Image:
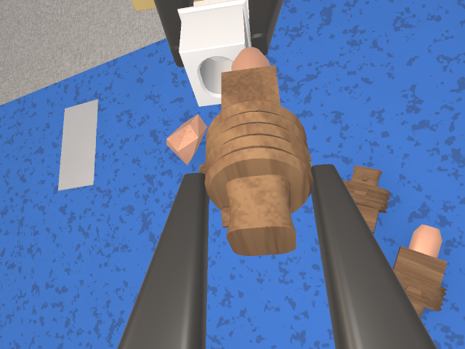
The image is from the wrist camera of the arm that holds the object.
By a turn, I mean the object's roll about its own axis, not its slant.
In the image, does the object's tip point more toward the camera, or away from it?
Away
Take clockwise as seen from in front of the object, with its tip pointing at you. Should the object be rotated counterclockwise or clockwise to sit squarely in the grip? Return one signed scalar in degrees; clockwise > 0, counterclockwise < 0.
-3
